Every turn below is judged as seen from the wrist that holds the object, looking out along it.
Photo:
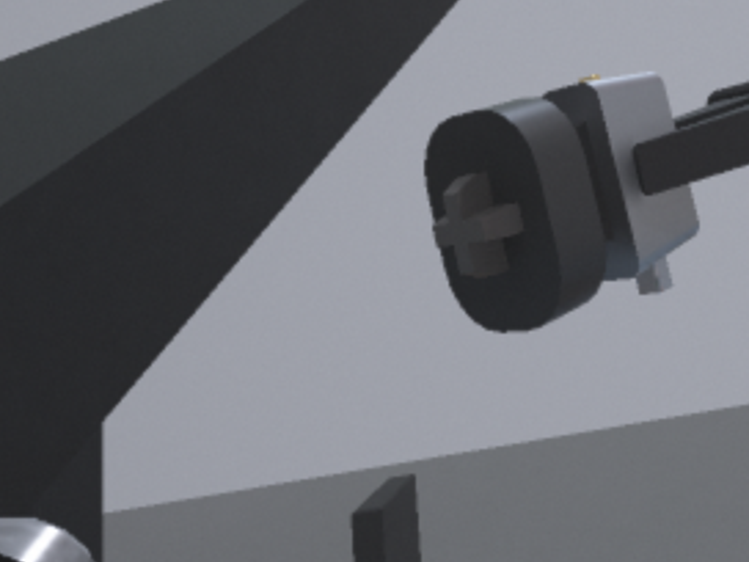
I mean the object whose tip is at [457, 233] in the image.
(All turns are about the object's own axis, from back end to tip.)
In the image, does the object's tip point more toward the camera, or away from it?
Toward
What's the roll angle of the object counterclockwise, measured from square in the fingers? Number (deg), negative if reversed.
0
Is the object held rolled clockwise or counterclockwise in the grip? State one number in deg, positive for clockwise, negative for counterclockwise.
0
